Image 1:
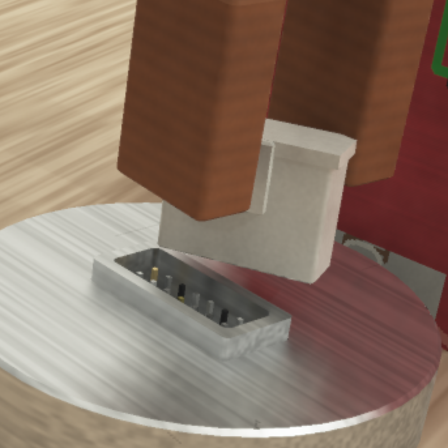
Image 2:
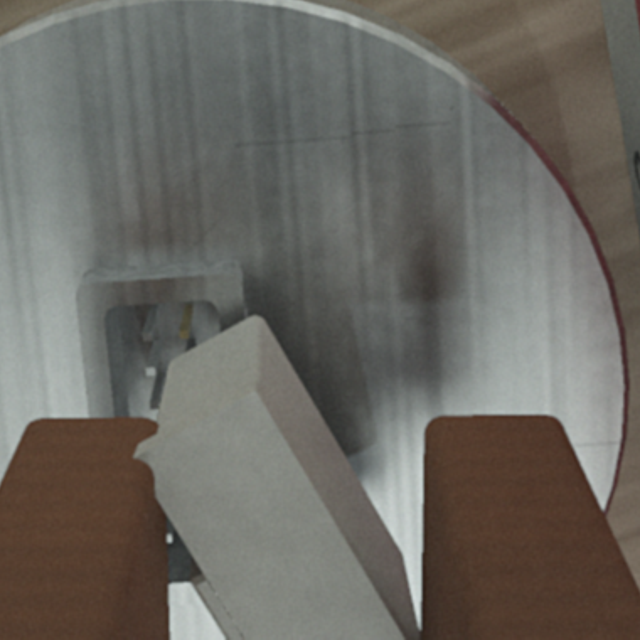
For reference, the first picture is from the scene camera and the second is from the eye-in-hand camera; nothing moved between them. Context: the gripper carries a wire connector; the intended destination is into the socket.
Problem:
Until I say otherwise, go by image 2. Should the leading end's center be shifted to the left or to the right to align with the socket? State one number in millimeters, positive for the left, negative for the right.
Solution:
+9.2
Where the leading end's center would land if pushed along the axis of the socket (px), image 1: (239, 274)
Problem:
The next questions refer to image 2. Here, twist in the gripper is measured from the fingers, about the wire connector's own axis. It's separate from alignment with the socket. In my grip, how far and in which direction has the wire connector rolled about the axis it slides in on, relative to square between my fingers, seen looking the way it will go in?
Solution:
29° counterclockwise
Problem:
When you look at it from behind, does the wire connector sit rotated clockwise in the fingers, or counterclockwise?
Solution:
counterclockwise
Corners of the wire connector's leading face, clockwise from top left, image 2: (164, 362), (259, 310), (407, 559), (315, 608)
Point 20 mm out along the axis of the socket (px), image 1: (209, 154)
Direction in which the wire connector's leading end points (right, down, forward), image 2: [-0.02, -0.16, 0.99]
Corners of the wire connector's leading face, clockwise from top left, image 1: (155, 246), (177, 228), (330, 265), (312, 285)
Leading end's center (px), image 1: (242, 256)
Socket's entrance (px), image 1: (190, 286)
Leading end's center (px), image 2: (287, 462)
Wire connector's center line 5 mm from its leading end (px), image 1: (247, 223)
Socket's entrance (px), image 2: (173, 446)
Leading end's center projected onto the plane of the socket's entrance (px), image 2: (287, 446)
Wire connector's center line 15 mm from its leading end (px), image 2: (291, 555)
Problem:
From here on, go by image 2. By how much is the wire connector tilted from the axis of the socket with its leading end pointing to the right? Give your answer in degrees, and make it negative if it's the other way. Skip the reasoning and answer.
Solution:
-1
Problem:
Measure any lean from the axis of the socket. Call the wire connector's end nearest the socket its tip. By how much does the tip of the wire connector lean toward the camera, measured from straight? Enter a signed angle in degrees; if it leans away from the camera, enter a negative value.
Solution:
-3°
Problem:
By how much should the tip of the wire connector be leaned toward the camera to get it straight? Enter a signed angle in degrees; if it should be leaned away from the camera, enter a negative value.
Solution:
3°
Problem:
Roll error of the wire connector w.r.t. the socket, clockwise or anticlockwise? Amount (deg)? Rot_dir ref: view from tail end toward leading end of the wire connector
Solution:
Anticlockwise, 25°
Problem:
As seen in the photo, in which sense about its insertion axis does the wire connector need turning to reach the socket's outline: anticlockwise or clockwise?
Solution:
clockwise
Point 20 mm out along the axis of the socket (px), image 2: (148, 581)
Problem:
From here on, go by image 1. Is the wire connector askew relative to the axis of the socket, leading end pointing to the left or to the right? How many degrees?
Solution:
Right, 1°
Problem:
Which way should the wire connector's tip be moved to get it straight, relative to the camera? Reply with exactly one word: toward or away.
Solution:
away
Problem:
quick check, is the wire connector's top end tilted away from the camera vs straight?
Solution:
yes
